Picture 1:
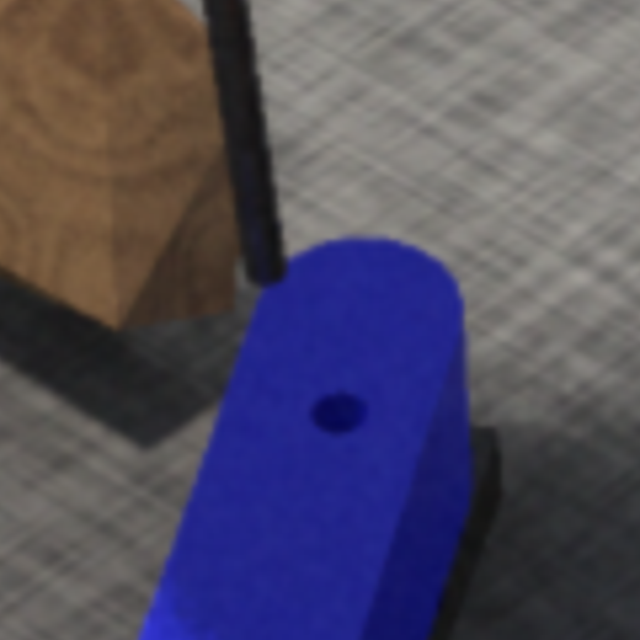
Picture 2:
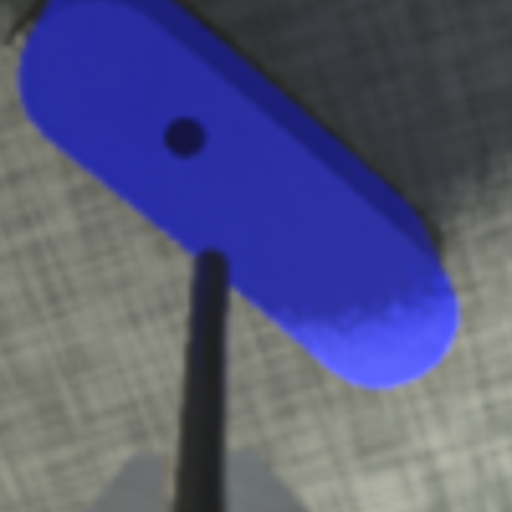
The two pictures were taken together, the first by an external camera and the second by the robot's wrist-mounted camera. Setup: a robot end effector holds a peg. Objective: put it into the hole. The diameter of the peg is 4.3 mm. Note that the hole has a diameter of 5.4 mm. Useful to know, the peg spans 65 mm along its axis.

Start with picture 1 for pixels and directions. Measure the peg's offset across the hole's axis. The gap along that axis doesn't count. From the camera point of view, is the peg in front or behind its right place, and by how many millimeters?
In front, 5.6 mm
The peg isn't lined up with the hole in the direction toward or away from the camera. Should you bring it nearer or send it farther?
Farther
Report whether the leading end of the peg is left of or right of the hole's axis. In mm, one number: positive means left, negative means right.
6.1
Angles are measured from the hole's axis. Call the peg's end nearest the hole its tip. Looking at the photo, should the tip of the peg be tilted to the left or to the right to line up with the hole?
To the left.
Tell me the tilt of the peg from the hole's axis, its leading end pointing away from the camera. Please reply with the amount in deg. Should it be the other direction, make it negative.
-1.2
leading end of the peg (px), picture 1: (265, 270)
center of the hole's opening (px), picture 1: (339, 411)
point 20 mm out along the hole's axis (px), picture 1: (329, 274)
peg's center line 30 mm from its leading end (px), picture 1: (231, 44)
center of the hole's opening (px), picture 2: (185, 138)
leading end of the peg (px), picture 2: (210, 265)
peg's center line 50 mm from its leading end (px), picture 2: (199, 496)
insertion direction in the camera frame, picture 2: [0.02, -0.50, 0.87]
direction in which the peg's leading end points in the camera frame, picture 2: [0.05, -0.53, 0.85]
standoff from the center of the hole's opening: 27.2 mm
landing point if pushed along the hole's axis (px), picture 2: (206, 195)
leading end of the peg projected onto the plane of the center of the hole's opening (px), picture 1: (280, 458)
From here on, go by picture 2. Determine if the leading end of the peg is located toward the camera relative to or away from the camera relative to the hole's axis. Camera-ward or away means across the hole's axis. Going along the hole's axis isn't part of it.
away
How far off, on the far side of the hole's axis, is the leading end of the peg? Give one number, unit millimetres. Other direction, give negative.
7.9
